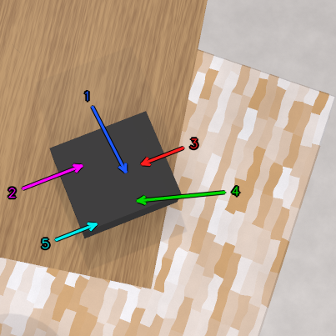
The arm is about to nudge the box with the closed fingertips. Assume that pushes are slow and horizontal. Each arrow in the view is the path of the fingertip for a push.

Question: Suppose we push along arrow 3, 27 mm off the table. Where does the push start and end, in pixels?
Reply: From (182, 148) to (142, 163)

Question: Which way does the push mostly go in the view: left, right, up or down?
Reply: left

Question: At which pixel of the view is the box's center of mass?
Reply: (114, 175)

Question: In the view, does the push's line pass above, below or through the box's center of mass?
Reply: Through it

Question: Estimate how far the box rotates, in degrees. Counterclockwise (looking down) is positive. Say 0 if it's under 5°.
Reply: 0
